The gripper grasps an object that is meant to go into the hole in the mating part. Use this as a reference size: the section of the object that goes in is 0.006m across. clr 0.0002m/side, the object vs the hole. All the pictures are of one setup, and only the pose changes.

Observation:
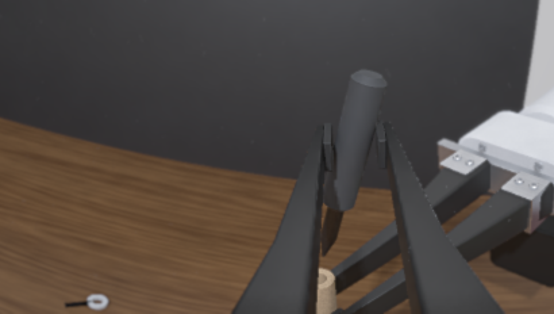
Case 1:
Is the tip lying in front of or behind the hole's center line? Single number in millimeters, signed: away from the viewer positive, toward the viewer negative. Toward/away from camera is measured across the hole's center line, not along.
-0.4
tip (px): (323, 256)
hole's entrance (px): (318, 278)
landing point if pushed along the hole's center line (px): (325, 278)

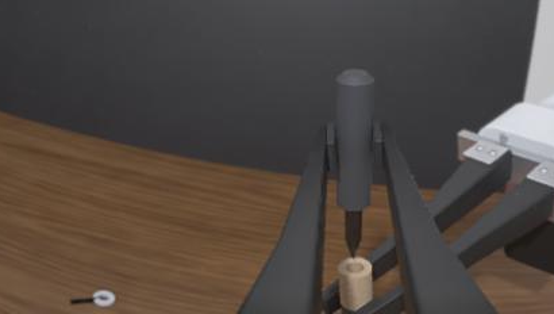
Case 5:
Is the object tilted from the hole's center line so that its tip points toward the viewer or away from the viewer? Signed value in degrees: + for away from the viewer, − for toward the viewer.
0
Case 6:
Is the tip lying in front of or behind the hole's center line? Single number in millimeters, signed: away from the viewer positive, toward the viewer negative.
1.5
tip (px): (352, 257)
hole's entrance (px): (355, 267)
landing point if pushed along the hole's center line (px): (353, 265)
